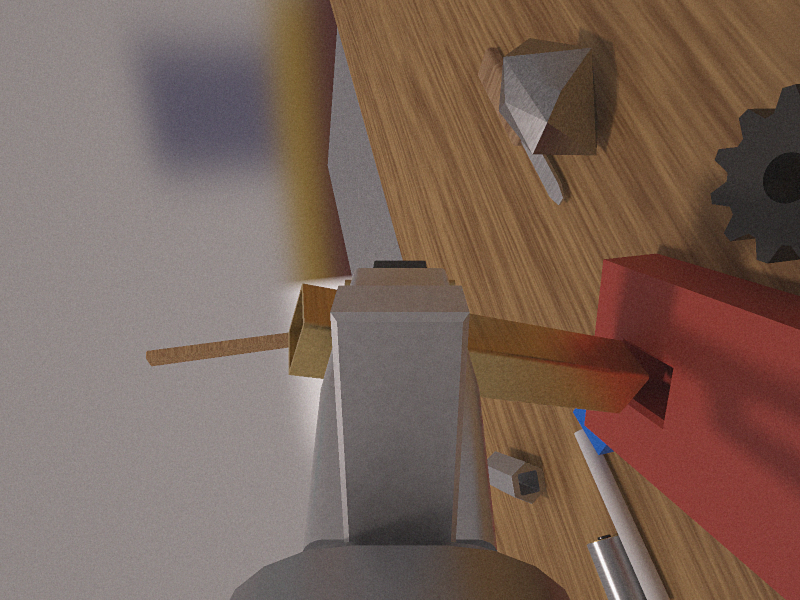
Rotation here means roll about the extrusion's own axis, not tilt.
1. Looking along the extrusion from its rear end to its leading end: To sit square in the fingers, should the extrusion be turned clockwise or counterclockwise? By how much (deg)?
14 deg counterclockwise
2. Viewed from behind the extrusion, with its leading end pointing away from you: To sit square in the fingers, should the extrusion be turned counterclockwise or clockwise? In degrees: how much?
14 deg counterclockwise
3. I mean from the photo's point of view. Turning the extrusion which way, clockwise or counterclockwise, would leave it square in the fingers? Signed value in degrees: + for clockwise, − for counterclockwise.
-14
